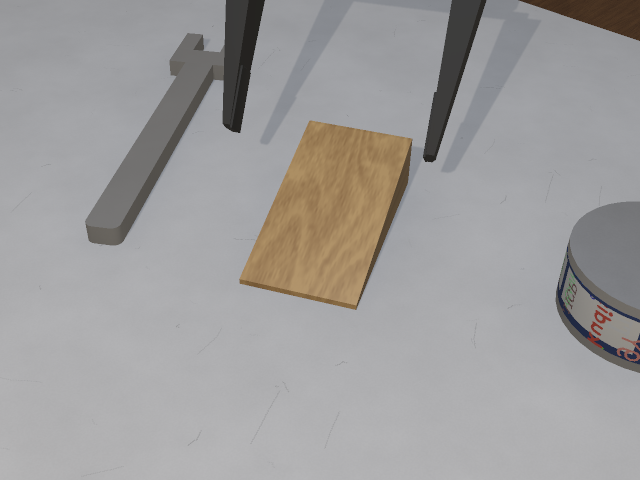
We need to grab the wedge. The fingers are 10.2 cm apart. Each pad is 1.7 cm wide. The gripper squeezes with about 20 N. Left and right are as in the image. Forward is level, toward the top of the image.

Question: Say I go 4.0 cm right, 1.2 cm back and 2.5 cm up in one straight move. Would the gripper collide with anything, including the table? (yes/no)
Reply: no
